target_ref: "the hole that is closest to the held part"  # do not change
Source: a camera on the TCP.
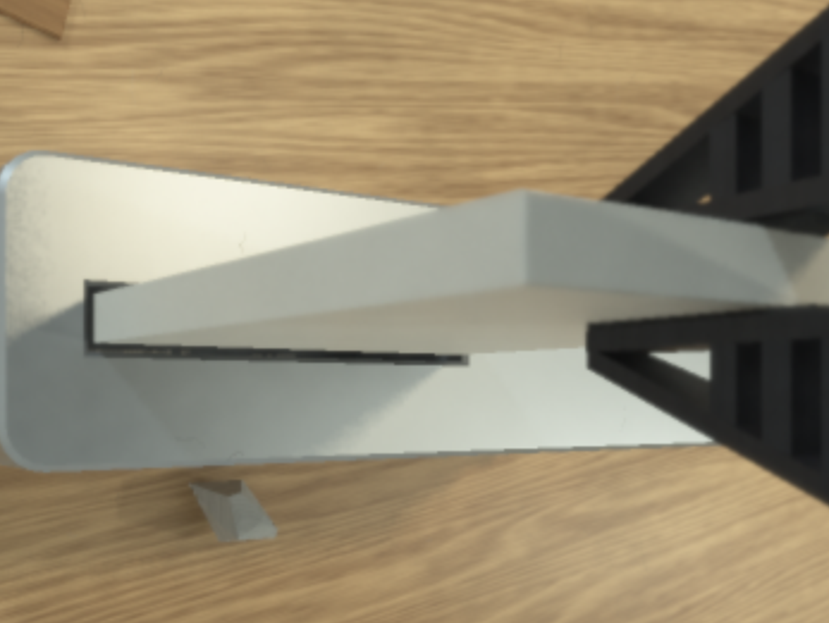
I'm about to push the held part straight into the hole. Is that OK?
Yes. It's lined up and straight, so slide it straight in.
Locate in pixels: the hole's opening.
(299, 328)
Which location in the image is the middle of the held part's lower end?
(297, 328)
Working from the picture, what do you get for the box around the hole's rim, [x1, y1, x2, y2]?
[89, 285, 465, 361]
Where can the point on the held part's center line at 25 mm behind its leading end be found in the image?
(428, 313)
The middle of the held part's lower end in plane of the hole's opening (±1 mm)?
Yes
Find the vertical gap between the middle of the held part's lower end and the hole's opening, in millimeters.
0.2
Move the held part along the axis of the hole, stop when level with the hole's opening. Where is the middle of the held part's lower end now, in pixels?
(296, 328)
